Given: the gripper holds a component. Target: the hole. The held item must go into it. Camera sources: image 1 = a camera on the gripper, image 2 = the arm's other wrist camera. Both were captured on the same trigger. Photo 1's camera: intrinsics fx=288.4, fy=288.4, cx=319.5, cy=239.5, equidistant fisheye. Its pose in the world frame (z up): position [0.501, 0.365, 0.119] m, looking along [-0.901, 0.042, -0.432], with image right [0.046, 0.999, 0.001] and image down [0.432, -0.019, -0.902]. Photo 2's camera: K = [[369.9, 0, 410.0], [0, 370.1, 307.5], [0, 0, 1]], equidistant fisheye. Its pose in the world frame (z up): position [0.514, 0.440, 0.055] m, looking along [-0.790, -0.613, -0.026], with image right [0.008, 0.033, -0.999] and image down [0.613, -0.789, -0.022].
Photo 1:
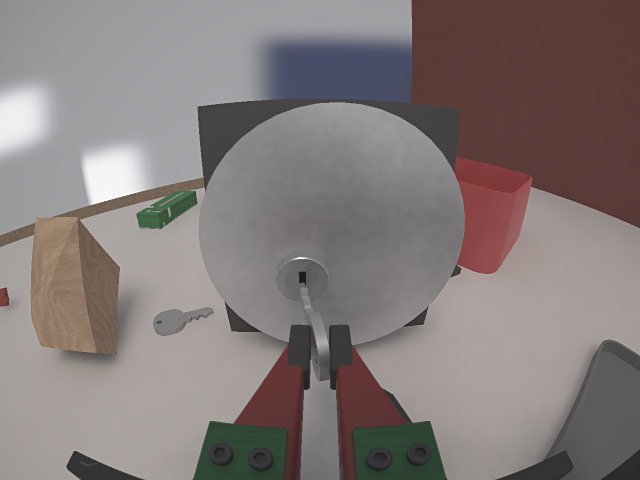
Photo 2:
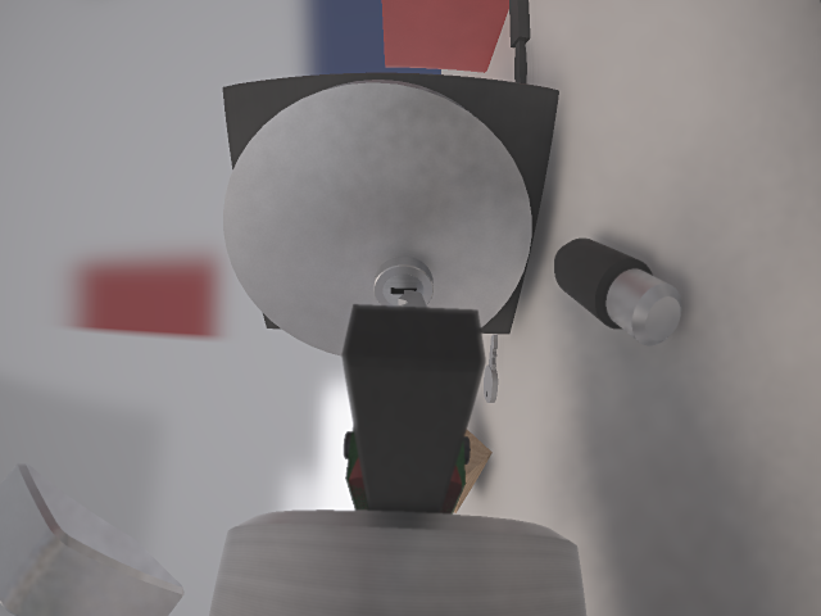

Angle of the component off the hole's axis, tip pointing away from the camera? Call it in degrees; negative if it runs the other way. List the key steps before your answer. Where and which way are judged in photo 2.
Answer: Tip at (407, 293)
10 mm back along its center line: (411, 305)
If it were straight, that would be at (407, 310)
The difference has a component of 3.9 px closer to the camera
At about 2.33 px/mm, that's 3.9 / 2.33 = 1.7 mm
Its back end leans asin(1.7 / 10) = 10° that way, so its tip points farther from the camera
Answer: 10
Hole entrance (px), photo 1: (302, 281)
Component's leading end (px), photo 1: (301, 285)
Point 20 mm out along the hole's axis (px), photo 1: (302, 313)
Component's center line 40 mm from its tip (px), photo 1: (323, 369)
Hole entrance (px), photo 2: (403, 291)
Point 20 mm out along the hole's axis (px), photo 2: (403, 327)
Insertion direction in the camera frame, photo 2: [-0.01, -0.61, 0.79]
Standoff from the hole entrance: 0.5 mm
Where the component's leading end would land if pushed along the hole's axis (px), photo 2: (407, 292)
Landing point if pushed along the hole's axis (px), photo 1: (301, 284)
